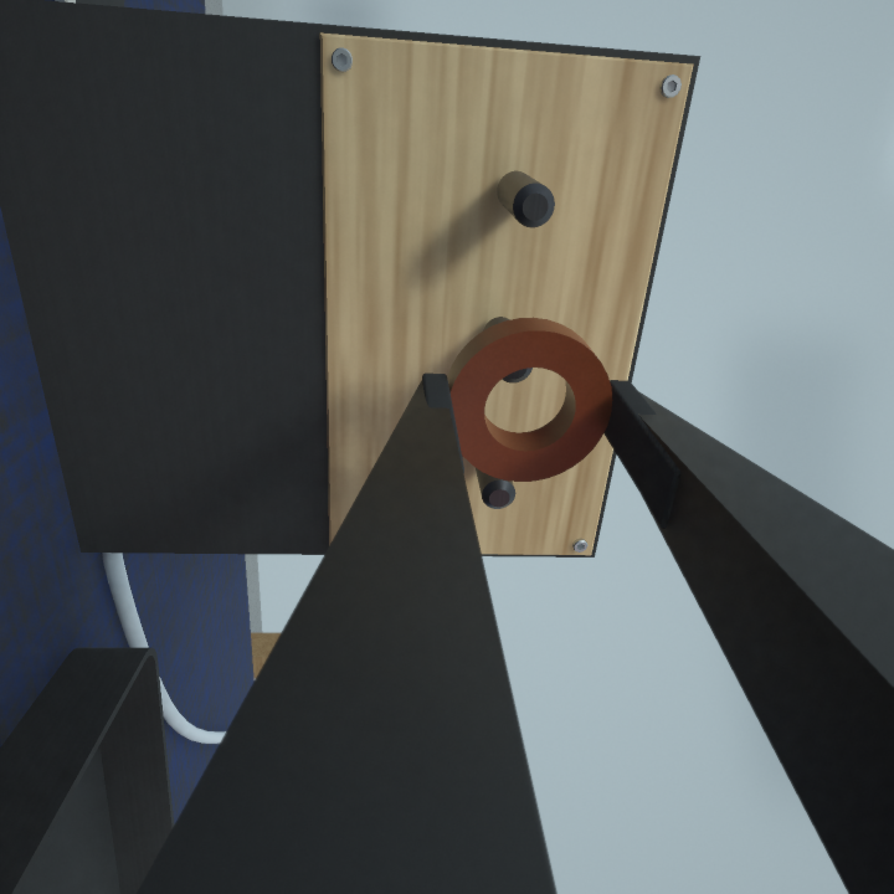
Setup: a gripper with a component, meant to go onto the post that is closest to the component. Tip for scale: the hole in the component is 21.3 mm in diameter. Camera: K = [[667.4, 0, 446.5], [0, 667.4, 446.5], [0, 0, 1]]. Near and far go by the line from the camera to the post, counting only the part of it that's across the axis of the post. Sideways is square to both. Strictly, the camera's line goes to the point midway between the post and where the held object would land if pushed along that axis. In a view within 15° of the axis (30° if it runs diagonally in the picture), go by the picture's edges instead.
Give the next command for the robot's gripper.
It's lined up and straight, so push it straight on.
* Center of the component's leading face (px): x=523, y=393
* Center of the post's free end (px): x=515, y=368
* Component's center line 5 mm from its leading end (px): x=526, y=402
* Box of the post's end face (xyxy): [504, 357, 527, 379]
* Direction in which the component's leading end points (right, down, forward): [-0.07, -0.47, 0.88]
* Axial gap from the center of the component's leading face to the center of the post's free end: 15.9 mm
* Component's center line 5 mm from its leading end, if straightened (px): x=526, y=402
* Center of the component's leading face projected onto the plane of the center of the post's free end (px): x=512, y=369
